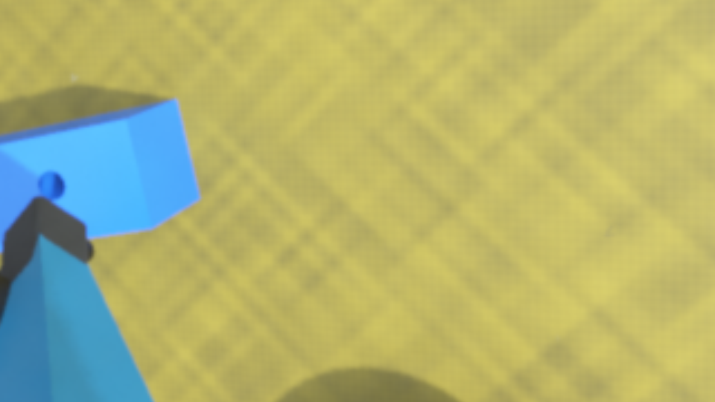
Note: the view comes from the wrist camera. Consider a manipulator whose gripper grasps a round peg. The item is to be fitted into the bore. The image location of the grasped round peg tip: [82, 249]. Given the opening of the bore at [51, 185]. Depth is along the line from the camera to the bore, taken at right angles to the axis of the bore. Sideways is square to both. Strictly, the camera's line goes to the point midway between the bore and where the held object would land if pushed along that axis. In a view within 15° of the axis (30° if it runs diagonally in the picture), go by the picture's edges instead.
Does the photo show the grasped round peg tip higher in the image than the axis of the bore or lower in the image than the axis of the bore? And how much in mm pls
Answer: Lower, 11 mm

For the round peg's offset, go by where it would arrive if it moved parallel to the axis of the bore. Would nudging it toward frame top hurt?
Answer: No

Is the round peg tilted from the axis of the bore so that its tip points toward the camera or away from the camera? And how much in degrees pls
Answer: Unclear from this view: somewhere between 23° toward and 17° away. I'd look again from closer, or from another side.
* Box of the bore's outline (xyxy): [38, 170, 65, 200]

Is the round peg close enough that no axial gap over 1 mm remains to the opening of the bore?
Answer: Yes
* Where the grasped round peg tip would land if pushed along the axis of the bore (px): [83, 248]
